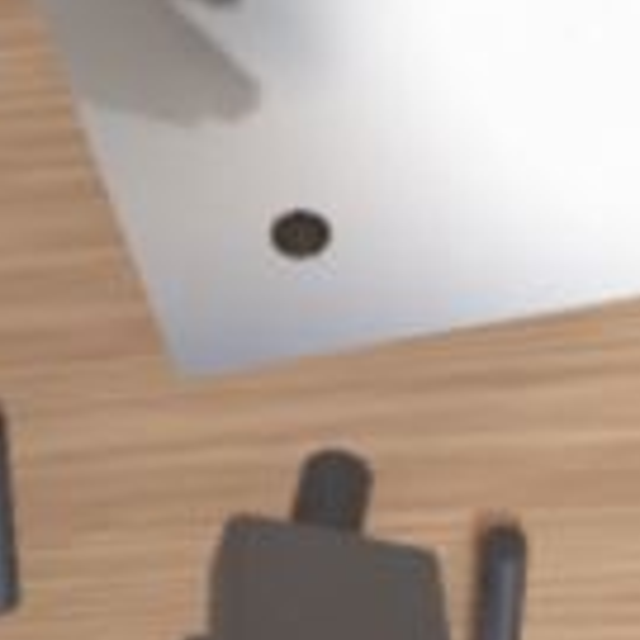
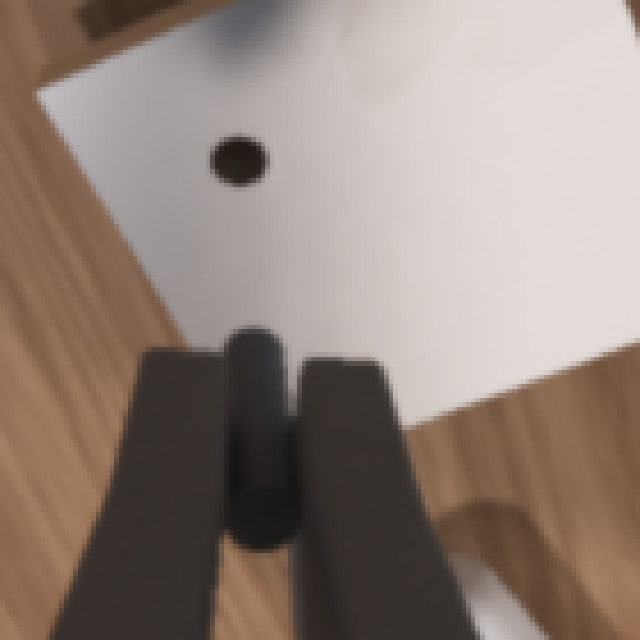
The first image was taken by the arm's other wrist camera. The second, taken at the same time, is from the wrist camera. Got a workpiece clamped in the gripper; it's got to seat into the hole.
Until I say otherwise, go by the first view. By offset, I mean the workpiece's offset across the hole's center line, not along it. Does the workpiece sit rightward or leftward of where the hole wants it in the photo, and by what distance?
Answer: Rightward, 3 mm
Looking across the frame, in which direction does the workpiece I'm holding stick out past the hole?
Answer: To the right.
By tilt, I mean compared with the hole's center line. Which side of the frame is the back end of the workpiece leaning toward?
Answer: Left
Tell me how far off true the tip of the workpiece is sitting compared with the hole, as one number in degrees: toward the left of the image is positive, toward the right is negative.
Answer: -11°
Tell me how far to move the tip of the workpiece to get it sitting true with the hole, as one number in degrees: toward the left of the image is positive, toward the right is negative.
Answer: 11°
